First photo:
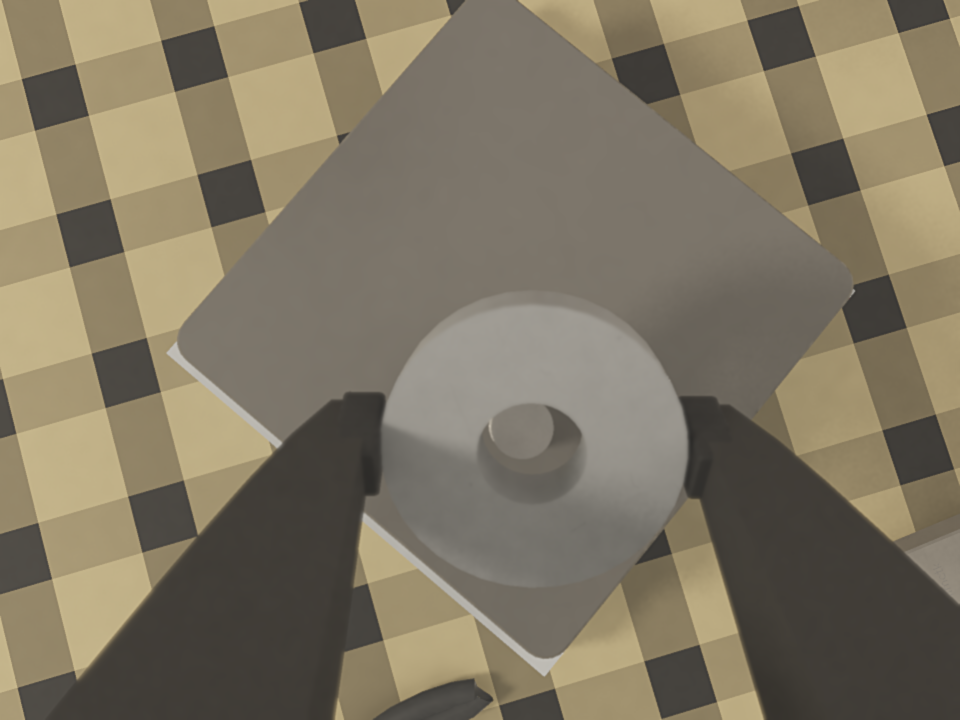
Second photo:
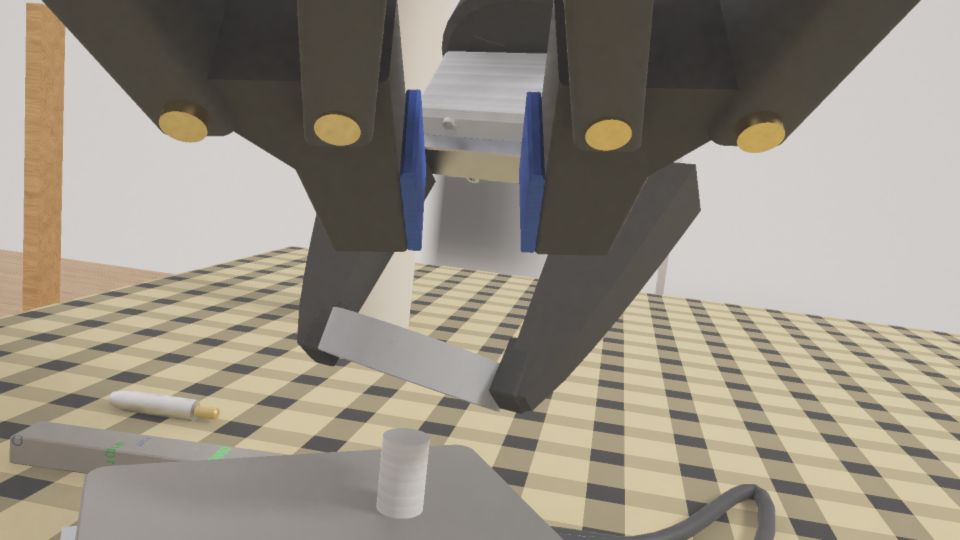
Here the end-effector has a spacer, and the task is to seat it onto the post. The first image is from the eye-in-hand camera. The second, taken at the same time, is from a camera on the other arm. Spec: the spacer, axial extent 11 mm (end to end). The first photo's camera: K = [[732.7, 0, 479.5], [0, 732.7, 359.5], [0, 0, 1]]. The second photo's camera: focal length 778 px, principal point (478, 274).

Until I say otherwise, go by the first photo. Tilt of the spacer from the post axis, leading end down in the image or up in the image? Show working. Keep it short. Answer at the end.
Leading end at (531, 428)
10 mm back along its center line: (531, 451)
If it were straight, that would be at (536, 429)
The difference has a component of 21.8 px down in the image
At about 6.04 px/mm, that's 21.8 / 6.04 = 3.6 mm
Its back end leans asin(3.6 / 10) = 21° that way, so its leading end points up in the image
Final answer: Up

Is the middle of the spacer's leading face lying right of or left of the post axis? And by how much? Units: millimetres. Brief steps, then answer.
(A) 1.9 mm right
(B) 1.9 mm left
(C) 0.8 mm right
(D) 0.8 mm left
Leading end at (531, 428), post at (522, 427)
Gap along the axis ≈ 15.5 mm
Pushed straight on, it lands at (525, 426)
Its miss has a component of 3.8 px right
Scale that way ≈ 4.98 px/mm
Offset = 3.8 / 4.98 = 0.8 mm
Final answer: C

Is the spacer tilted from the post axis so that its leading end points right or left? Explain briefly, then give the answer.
Leading end at (531, 428)
10 mm back along its center line: (531, 451)
If it were straight, that would be at (536, 429)
The difference has a component of 4.6 px left
At about 6.01 px/mm, that's 4.6 / 6.01 = 0.8 mm
Its back end leans asin(0.8 / 10) = 5° that way, so its leading end points right
Final answer: Right
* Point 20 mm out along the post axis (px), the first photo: (529, 429)
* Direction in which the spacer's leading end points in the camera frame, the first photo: [0.07, -0.29, 0.95]
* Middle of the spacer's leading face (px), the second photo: (408, 380)
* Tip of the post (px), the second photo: (406, 436)
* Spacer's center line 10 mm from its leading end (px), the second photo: (421, 344)
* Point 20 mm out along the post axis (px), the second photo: (413, 364)
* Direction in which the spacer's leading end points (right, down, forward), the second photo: [-0.33, 0.93, -0.14]
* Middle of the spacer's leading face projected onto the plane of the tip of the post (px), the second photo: (403, 436)

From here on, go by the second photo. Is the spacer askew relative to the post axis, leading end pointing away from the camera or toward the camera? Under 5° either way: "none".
Toward

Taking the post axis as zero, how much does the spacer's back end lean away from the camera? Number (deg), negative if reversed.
16

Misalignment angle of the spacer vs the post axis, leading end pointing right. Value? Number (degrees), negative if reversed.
-14

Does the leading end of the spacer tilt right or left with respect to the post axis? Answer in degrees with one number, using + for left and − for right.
14
